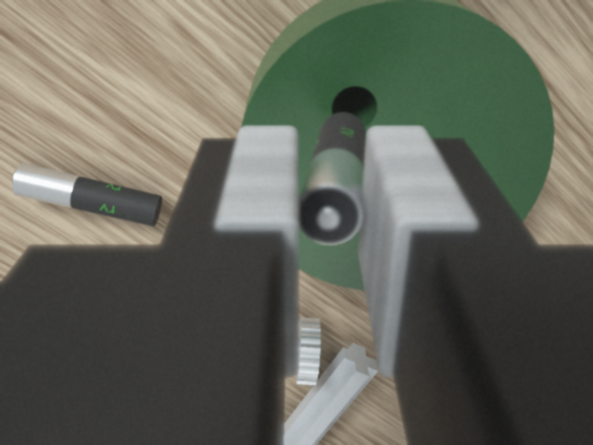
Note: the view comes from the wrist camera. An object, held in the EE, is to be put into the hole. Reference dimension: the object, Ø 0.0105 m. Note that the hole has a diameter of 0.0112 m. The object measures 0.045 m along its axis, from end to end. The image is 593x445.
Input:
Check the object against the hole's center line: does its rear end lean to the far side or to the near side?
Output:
near side
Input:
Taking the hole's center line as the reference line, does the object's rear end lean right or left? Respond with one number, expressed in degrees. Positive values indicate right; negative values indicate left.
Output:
-6
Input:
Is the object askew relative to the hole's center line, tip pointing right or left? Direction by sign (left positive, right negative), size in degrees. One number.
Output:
-6
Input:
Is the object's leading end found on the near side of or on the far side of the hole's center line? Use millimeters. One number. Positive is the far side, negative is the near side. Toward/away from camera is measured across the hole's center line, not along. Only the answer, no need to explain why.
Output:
1.2
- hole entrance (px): (354, 108)
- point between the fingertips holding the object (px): (329, 196)
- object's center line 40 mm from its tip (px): (330, 206)
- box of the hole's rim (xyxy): [331, 86, 377, 130]
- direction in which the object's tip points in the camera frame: [0.13, -0.44, 0.89]
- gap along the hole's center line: 11.2 mm
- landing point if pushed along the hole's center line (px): (339, 117)
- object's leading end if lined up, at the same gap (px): (359, 124)
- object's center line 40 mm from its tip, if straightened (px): (361, 224)
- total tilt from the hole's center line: 9°
